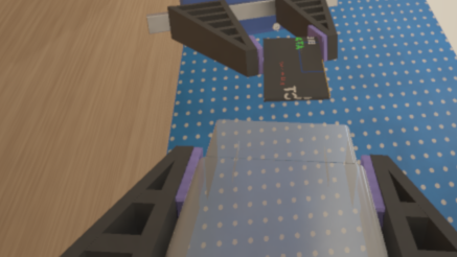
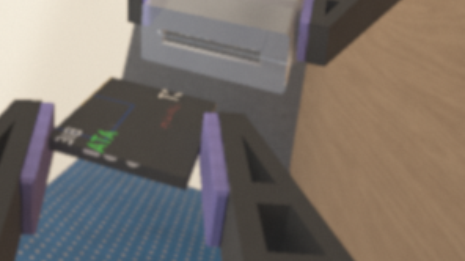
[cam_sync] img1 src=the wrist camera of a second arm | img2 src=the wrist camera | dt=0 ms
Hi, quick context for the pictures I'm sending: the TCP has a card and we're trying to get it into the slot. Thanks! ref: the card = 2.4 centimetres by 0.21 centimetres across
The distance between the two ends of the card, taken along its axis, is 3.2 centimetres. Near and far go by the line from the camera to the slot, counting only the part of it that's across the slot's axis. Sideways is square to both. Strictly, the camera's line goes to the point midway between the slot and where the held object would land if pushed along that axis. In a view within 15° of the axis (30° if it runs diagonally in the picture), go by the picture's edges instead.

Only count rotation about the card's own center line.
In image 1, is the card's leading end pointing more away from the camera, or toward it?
toward
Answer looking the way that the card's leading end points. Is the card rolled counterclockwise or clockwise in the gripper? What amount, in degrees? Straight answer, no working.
clockwise, 4 deg
